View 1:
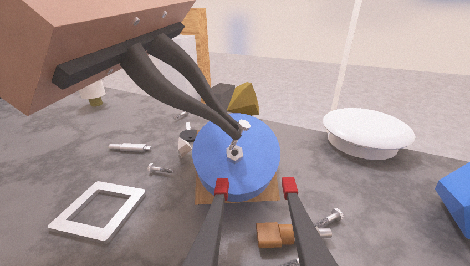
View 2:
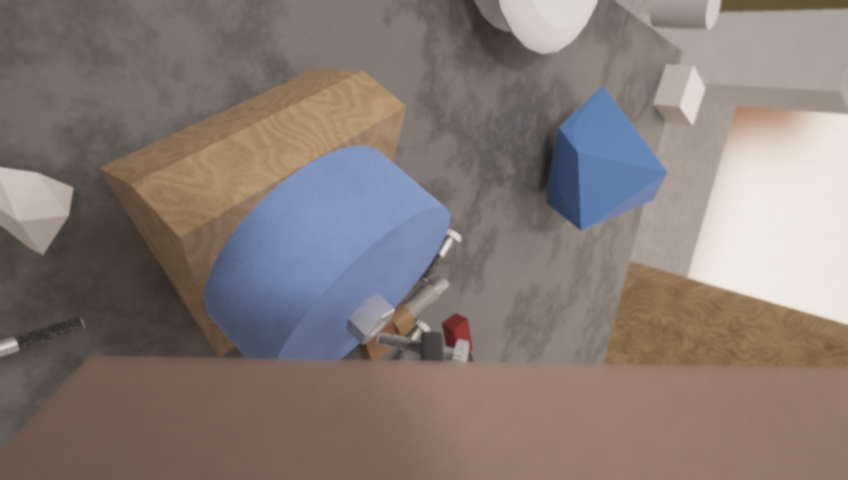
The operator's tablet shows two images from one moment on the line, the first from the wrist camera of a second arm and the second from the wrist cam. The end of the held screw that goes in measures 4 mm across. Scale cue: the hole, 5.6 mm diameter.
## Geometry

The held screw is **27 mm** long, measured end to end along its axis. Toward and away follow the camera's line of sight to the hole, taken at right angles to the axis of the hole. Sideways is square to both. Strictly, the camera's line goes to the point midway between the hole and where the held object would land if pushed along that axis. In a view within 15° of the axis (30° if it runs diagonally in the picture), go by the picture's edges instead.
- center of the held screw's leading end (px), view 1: [230, 148]
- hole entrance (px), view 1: [234, 152]
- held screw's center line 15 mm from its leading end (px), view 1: [238, 135]
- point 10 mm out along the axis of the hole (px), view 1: [234, 147]
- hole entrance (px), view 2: [379, 327]
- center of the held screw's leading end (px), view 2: [379, 338]
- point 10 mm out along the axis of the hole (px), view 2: [401, 349]
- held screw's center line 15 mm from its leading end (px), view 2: [425, 348]
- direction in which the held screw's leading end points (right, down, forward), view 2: [-0.95, -0.15, 0.28]
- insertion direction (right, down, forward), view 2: [-0.72, -0.64, 0.25]
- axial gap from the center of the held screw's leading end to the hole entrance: 3.0 mm
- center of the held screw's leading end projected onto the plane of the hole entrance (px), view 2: [372, 331]
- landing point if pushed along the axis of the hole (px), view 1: [230, 150]
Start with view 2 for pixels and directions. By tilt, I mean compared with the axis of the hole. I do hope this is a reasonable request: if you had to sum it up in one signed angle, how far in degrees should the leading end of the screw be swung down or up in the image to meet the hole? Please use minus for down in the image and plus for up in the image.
+30°
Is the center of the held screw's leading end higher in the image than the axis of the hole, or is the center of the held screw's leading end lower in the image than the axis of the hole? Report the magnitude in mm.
2.3 mm lower
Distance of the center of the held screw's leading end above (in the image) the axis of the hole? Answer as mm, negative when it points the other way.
-2.3
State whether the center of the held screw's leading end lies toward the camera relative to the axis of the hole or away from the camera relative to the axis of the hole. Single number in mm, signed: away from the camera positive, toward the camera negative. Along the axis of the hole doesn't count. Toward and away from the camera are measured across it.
-2.9
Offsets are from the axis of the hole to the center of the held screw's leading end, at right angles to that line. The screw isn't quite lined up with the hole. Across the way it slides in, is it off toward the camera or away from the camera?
toward
